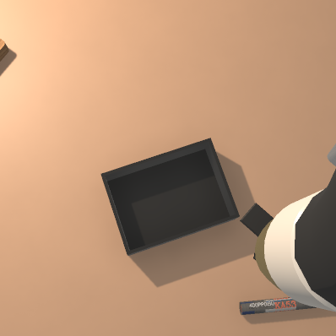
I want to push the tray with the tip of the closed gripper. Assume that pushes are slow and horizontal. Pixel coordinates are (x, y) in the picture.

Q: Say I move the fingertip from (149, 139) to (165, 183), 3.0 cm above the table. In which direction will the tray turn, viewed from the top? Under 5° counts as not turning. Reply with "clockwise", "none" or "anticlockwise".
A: none

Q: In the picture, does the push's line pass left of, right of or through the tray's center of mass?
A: Through it

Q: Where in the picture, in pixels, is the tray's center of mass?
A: (168, 198)

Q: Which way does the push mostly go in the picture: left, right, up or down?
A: down
